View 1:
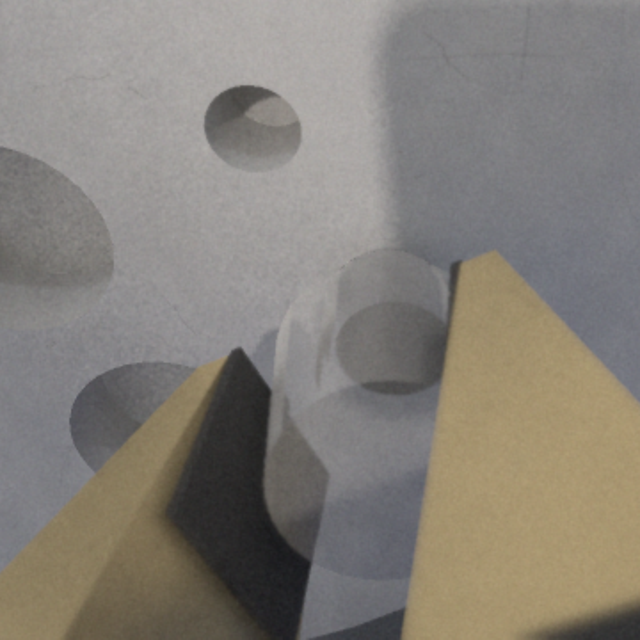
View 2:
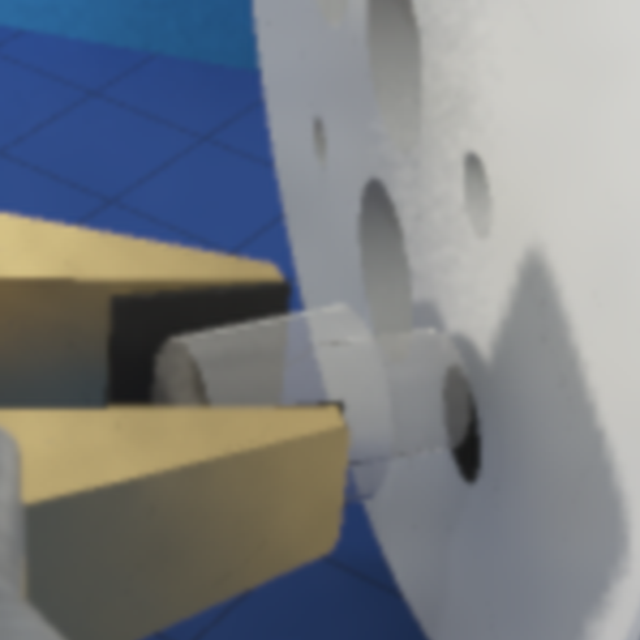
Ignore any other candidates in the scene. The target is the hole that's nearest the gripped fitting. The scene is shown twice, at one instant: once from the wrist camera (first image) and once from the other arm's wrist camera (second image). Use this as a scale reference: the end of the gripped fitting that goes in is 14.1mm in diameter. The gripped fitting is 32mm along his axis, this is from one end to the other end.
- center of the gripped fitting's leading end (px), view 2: (444, 388)
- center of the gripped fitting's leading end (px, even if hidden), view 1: (387, 303)
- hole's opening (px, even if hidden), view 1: (395, 350)
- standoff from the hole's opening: 3.9 mm

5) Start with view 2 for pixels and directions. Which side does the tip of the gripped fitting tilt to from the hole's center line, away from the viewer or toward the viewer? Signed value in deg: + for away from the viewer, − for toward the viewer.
+10
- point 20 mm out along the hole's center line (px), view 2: (298, 449)
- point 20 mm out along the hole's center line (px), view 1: (384, 473)
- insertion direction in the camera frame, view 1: [-0.03, -0.51, 0.86]
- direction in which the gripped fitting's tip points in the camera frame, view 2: [0.92, -0.10, 0.39]

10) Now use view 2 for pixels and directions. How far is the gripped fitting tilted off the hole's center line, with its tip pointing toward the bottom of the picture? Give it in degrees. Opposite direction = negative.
0
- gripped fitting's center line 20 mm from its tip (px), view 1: (387, 402)
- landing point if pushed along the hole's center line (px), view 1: (389, 284)
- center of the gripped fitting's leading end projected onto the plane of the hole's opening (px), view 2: (476, 384)
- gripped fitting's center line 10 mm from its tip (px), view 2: (365, 400)
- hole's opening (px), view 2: (461, 424)

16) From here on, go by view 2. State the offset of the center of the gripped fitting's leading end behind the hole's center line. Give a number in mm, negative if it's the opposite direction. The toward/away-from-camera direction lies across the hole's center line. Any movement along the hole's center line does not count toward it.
-8.7

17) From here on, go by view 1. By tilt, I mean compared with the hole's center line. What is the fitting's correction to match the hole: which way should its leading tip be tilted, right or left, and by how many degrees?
Right, 3 degrees

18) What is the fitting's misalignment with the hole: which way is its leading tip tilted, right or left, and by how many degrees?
Left, 3 degrees
